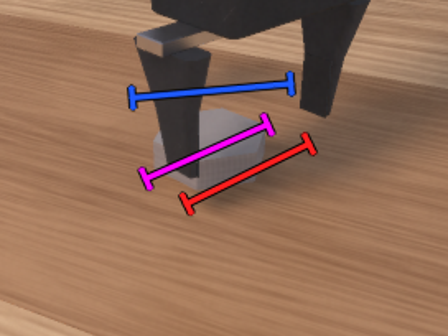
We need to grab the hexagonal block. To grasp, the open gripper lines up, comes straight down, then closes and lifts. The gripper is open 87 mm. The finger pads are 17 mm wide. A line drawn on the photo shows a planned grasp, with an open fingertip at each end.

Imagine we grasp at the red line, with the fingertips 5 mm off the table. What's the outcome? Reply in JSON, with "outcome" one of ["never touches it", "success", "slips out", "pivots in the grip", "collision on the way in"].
{"outcome": "slips out"}
